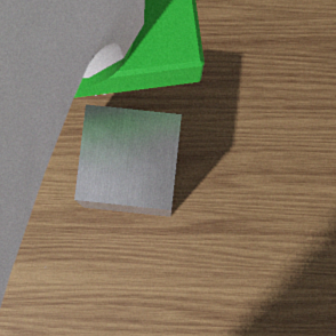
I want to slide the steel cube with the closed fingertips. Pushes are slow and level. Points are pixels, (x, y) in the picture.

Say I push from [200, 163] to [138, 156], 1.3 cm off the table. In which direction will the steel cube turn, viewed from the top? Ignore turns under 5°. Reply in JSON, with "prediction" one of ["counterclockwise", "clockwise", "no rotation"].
{"prediction": "counterclockwise"}
